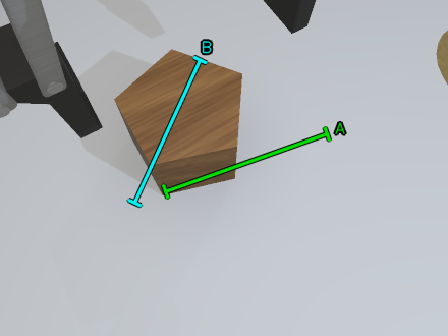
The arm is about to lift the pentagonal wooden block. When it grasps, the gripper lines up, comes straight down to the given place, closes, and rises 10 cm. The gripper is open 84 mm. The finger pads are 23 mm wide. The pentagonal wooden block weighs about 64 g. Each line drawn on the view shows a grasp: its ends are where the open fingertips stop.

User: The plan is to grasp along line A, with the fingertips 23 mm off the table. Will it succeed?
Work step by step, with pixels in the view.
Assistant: Open fingertips: [165, 191] and [327, 134]
Way in: a finger hits the pentagonal wooden block at [152, 154].
Answer: No
